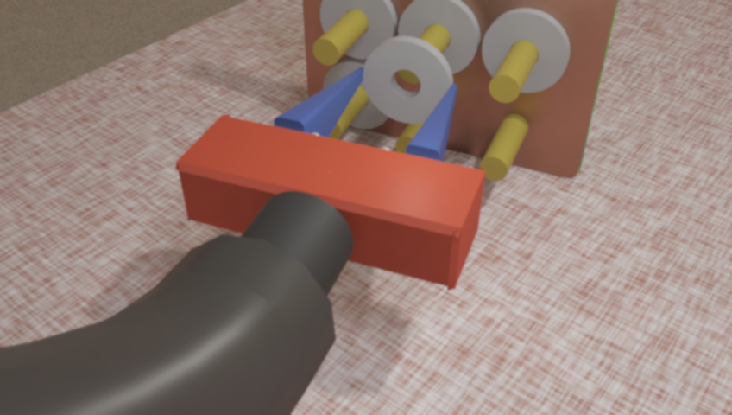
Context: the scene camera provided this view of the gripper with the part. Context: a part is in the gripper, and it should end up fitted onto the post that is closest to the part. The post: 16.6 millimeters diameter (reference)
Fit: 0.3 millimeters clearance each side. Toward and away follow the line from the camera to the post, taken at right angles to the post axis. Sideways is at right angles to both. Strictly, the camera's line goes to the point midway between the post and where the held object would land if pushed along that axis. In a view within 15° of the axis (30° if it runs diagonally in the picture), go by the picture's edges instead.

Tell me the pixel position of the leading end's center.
(409, 78)
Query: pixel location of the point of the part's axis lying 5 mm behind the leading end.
(406, 82)
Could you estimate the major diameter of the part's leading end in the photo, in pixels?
90 px
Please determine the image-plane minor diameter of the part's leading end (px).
77 px
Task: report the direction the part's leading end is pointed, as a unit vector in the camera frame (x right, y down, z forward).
[0.35, -0.59, 0.73]
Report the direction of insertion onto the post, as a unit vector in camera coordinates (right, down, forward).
[0.40, -0.58, 0.71]
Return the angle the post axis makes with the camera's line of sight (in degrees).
34°
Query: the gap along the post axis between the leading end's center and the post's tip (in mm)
6.0 mm
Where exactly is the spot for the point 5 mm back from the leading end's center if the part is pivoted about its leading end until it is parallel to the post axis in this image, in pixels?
(406, 82)
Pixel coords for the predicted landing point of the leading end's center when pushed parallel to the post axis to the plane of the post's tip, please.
(413, 73)
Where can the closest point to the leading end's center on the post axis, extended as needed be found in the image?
(407, 74)
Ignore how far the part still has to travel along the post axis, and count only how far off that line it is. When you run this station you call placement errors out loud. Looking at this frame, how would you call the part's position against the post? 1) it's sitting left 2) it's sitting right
2
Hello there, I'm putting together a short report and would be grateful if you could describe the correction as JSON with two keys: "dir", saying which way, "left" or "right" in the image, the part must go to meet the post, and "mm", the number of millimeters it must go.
{"dir": "left", "mm": 2.0}
